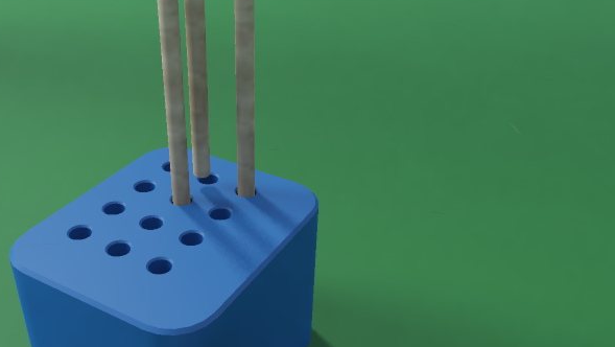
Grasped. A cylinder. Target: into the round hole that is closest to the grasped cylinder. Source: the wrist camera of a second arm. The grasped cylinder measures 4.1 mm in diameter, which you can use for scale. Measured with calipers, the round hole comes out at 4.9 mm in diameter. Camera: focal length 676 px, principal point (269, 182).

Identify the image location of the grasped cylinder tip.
(202, 174)
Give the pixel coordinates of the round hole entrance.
(208, 178)
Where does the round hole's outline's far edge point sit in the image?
(208, 173)
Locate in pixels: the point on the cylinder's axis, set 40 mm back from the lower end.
(195, 18)
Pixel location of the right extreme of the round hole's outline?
(218, 177)
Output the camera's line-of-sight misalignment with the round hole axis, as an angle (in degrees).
58.4°
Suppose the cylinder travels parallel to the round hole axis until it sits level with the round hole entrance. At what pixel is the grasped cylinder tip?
(202, 184)
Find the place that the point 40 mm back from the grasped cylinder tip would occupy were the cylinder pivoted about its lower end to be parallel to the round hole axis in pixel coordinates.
(193, 12)
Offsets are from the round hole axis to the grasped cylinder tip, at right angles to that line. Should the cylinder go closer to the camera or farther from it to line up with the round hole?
Farther
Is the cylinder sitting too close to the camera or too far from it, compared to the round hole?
Too close
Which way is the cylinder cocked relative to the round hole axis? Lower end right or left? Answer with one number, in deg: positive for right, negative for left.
-0.3
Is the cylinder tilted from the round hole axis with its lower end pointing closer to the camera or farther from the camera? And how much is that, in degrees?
farther, 5.0°
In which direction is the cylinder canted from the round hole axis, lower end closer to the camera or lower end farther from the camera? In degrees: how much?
farther, 5.0°
